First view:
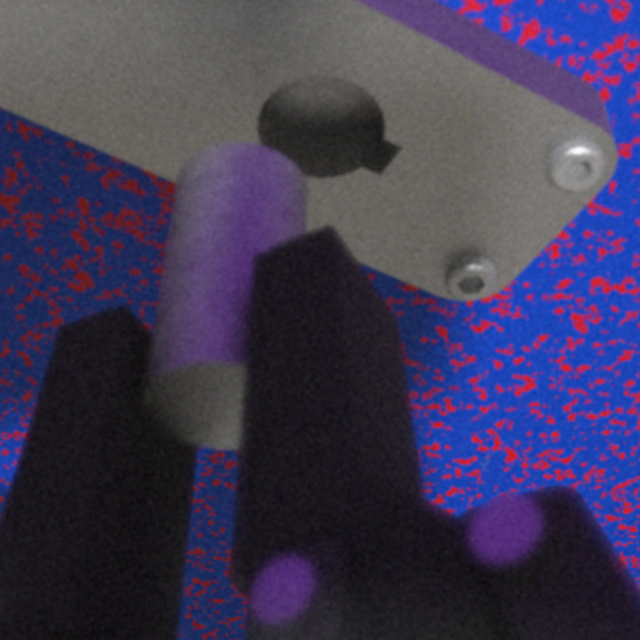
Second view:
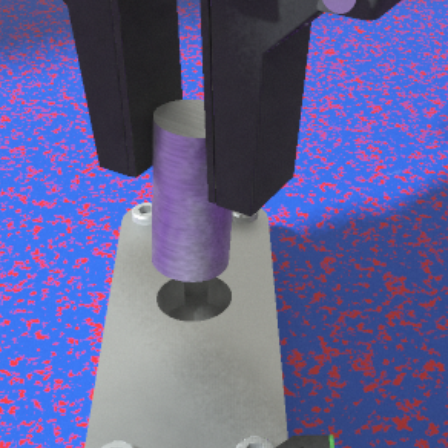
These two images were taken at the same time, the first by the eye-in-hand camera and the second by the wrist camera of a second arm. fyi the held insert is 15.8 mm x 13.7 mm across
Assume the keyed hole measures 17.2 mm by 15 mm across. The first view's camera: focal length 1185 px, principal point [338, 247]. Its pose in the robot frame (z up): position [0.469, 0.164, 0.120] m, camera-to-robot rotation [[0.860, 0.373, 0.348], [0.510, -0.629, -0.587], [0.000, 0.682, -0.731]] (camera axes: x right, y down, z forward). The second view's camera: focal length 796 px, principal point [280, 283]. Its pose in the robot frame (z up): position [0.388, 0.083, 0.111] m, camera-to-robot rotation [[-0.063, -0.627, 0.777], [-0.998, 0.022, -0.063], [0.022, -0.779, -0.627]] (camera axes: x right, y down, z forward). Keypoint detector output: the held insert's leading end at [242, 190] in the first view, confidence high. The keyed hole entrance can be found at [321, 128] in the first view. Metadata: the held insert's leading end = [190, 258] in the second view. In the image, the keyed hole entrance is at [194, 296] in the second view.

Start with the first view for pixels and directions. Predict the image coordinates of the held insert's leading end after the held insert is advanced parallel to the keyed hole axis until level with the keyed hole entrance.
[251, 97]
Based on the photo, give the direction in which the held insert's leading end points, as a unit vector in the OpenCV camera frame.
[0.02, -0.74, 0.67]
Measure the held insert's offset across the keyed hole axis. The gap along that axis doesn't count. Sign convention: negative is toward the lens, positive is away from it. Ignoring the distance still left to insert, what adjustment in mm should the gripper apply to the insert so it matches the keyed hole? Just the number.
4
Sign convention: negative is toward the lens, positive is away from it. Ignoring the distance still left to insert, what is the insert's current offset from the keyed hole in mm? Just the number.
-4
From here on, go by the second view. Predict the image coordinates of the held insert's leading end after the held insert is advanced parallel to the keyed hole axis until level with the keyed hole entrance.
[194, 327]
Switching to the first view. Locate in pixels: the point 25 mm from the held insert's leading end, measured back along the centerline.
[221, 387]
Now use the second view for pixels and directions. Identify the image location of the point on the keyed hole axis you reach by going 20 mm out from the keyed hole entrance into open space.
[189, 213]
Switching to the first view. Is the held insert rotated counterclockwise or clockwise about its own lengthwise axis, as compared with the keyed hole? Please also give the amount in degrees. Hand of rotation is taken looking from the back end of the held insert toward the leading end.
clockwise, 32 degrees
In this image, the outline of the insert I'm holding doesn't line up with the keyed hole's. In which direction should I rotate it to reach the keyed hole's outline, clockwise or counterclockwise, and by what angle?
Counterclockwise, 32°.
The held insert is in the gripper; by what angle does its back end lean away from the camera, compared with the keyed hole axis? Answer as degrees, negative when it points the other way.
5
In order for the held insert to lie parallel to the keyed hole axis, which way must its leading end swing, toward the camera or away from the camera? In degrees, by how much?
away, 5 degrees
